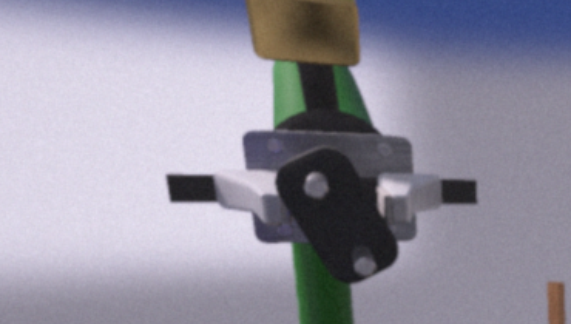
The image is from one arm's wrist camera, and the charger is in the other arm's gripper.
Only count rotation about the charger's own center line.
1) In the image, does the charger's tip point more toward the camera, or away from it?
Toward
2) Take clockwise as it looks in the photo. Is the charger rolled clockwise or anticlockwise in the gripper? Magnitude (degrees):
Anticlockwise, 26 degrees
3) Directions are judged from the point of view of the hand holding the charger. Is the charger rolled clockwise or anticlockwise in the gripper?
Clockwise
